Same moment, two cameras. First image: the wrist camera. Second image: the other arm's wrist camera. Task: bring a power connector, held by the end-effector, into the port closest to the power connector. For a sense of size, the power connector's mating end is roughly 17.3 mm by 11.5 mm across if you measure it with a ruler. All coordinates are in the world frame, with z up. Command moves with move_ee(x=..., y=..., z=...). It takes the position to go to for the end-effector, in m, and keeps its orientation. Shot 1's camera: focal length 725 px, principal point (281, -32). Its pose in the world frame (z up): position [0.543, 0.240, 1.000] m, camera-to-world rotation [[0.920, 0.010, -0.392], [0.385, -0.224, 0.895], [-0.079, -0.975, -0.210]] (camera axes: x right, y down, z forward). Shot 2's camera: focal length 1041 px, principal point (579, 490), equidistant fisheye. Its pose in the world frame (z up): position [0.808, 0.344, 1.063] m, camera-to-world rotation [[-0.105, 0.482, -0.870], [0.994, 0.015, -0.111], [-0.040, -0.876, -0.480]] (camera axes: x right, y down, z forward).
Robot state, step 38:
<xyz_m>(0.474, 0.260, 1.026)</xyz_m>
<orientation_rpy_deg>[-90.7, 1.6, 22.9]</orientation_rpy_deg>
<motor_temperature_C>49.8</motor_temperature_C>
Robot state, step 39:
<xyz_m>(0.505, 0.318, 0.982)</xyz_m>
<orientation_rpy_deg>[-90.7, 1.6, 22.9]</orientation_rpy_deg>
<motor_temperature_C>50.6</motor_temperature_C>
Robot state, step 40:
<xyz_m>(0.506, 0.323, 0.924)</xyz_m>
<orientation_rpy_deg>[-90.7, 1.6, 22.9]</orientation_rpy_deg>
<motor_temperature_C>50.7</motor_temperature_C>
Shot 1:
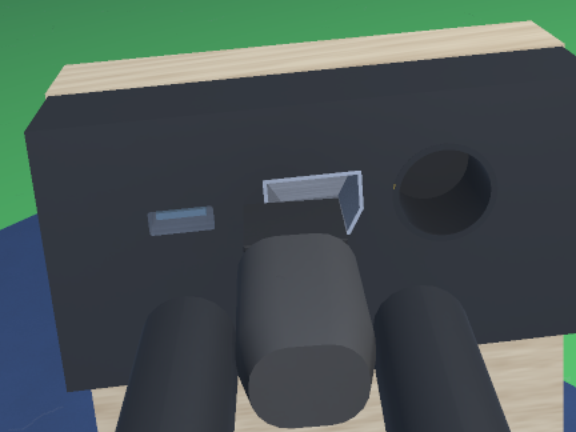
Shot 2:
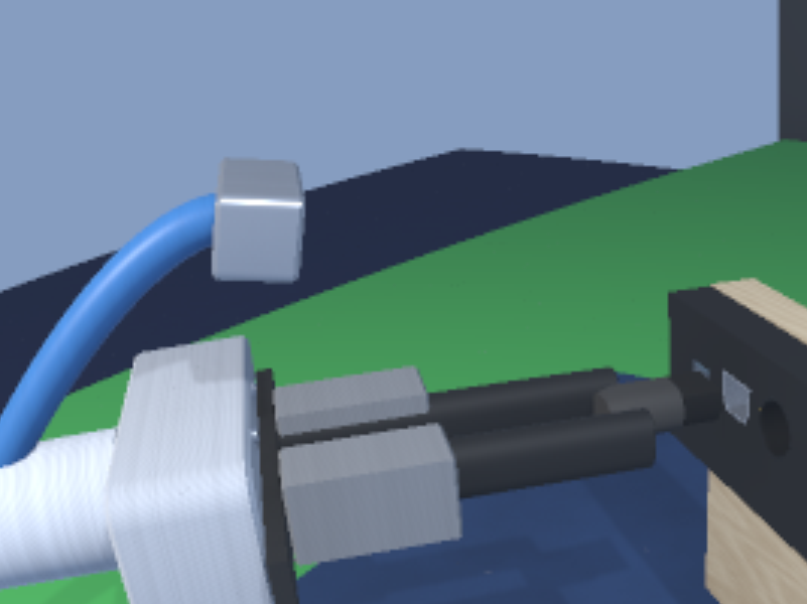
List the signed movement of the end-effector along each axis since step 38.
(0.032, 0.063, -0.102)
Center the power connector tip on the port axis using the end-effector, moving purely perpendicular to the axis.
move_ee(x=0.510, y=0.325, z=0.924)
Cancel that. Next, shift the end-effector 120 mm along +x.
move_ee(x=0.626, y=0.323, z=0.924)
